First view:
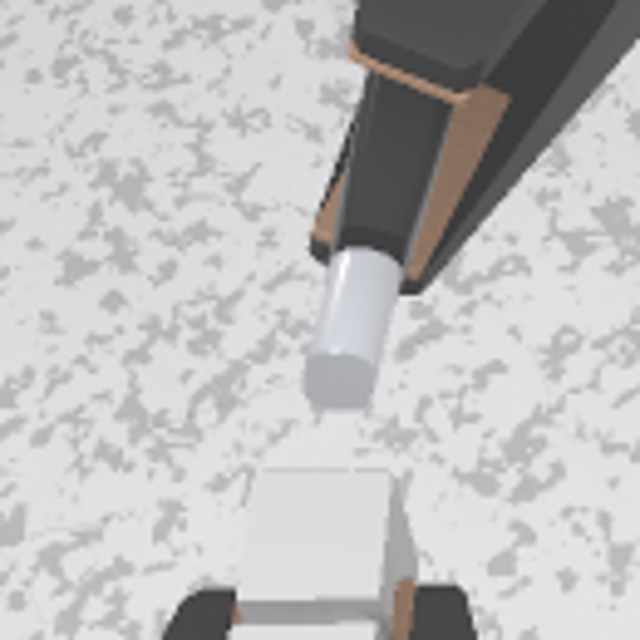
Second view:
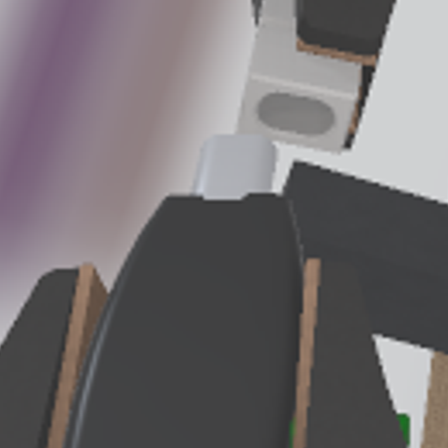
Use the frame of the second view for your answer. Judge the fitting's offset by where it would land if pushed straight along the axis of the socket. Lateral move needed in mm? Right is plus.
4.9 mm
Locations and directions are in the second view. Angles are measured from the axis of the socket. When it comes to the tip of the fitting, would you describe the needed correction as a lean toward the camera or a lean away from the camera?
Away
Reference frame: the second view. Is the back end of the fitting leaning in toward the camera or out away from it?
away
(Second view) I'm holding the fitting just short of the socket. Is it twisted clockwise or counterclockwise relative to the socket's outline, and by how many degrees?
Counterclockwise, 17 degrees.
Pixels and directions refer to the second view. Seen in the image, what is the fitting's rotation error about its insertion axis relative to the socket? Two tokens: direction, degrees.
anticlockwise 17
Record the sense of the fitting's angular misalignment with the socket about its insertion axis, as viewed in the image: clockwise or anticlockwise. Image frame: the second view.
anticlockwise
